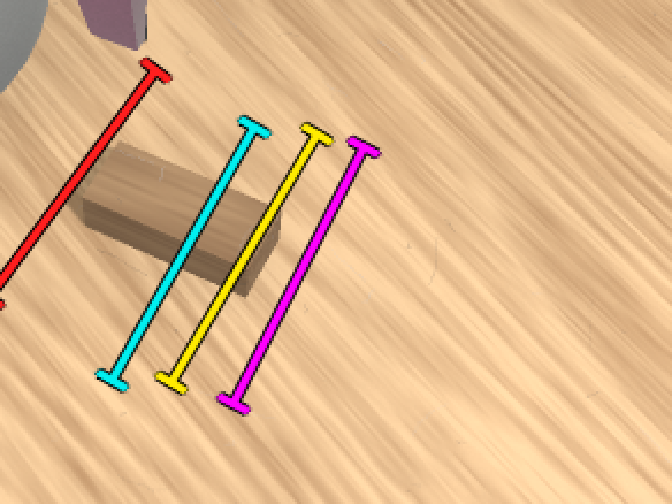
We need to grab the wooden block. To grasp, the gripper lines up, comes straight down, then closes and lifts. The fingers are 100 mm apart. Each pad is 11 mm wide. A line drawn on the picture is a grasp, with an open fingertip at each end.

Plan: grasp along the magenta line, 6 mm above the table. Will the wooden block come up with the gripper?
No.
